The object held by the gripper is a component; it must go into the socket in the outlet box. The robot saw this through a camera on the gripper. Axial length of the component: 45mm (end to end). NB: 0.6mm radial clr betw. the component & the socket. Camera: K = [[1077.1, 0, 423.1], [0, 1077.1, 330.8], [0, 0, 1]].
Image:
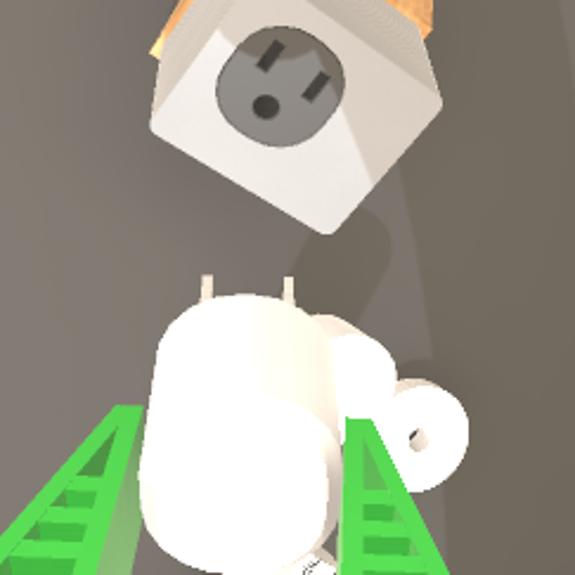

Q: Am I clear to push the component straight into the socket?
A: Not yet. Tilt the component's rear end 6 deg farther from the camera, pivoting on its tip. Roll it 34 deg clockwise, as seen from its rear end. Shift the component 7.4 mm right and 2.4 mm farther from the camera. Then push it straight in.
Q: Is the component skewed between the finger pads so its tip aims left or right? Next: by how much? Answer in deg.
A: 4 deg left
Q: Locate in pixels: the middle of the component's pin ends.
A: [248, 319]
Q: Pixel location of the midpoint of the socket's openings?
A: [280, 88]
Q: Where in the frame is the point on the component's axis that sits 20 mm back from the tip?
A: [245, 390]
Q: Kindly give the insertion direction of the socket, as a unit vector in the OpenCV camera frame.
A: [-0.13, -0.62, 0.78]
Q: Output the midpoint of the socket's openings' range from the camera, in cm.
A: 25.7 cm
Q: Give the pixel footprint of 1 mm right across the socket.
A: 4.4
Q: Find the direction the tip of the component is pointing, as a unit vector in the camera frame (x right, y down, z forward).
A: [-0.12, -0.53, 0.84]
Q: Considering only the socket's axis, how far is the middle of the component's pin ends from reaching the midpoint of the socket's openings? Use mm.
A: 90.3 mm
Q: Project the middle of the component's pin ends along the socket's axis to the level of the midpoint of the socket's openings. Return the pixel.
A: [248, 79]
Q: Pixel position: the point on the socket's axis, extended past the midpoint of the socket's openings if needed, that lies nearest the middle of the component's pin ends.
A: [293, 329]
